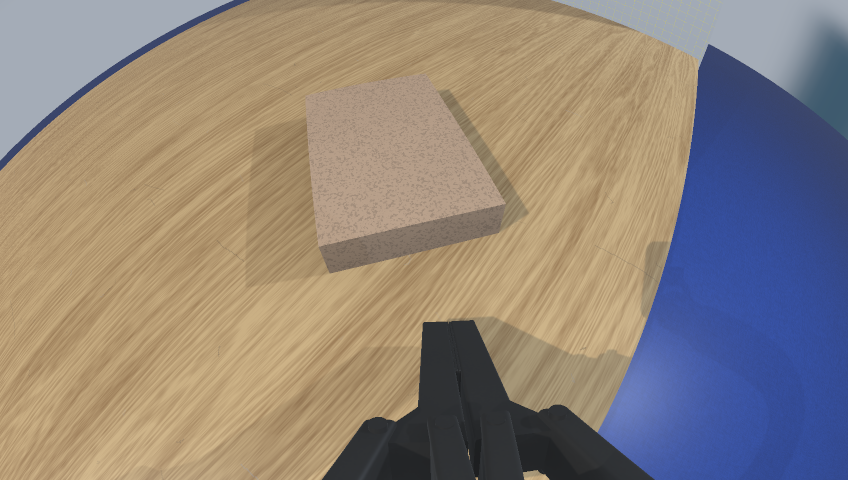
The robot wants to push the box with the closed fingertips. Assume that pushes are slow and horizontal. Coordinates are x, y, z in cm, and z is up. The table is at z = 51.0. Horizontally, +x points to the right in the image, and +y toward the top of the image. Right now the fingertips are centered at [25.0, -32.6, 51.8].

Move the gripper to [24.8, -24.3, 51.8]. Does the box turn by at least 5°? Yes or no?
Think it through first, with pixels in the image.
The push goes from [448, 337] to [439, 185].
In the image, it goes mostly up.
The center of mass is at [386, 150].
The push's line passes right of the center of mass.
Pushing up, right of the center of mass, turns it counterclockwise.
Answer: Yes

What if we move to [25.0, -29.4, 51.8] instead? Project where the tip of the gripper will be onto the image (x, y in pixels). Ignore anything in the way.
[446, 268]
